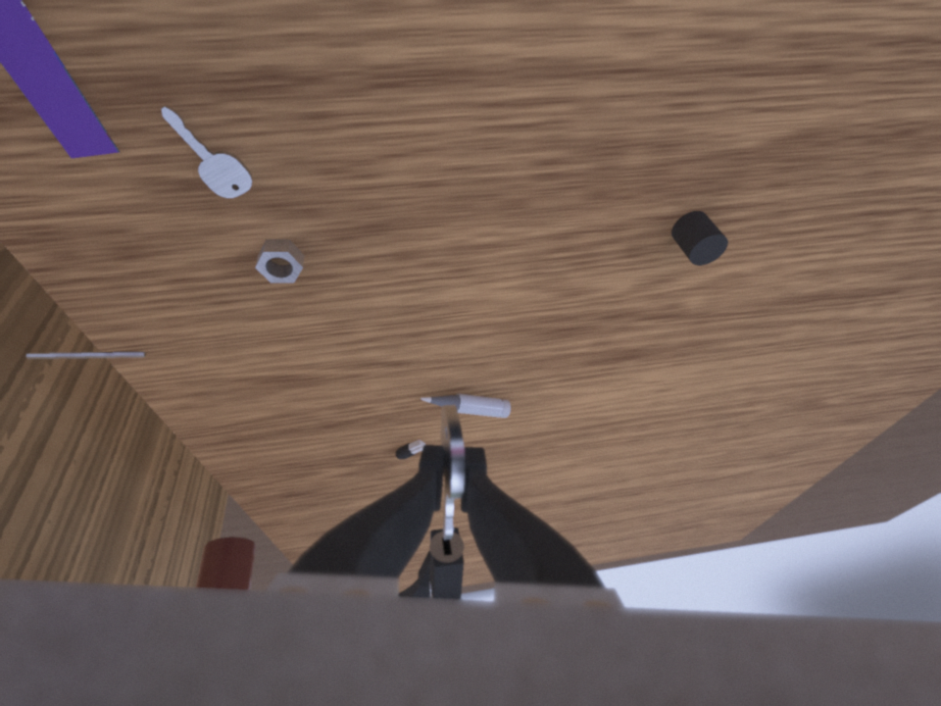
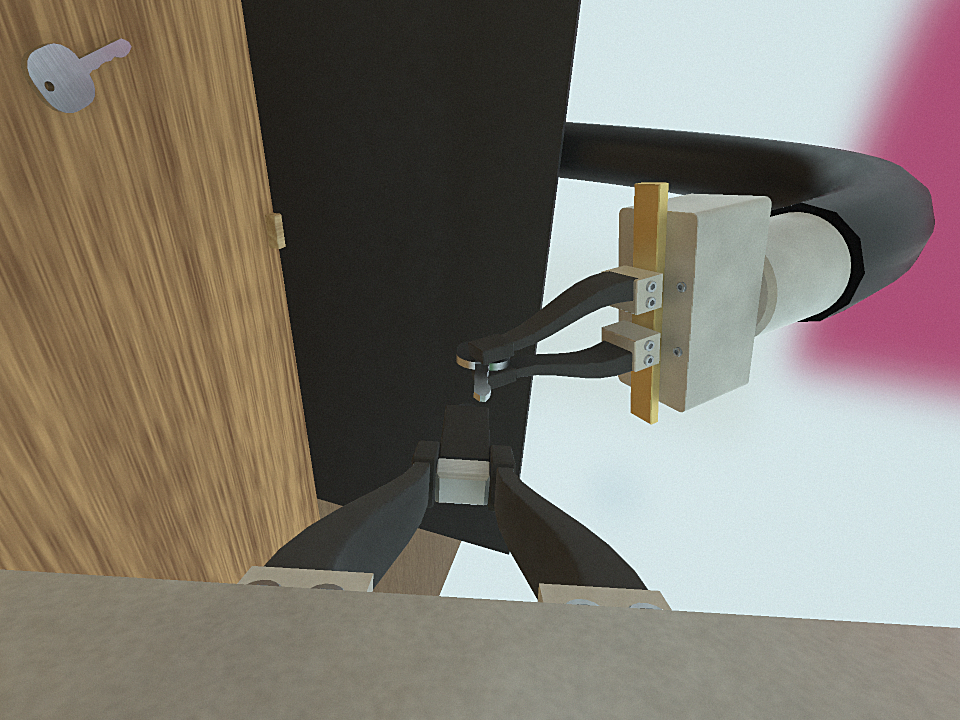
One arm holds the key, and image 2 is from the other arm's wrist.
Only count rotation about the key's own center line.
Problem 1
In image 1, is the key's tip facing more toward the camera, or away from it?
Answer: Away
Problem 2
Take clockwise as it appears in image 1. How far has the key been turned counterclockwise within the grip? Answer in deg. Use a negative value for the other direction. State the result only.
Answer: 10.2
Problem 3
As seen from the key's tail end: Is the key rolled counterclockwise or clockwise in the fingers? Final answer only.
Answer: Counterclockwise
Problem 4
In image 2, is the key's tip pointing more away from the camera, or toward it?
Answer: Toward
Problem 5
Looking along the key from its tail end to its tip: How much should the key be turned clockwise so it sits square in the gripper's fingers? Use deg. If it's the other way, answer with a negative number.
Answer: 10.2
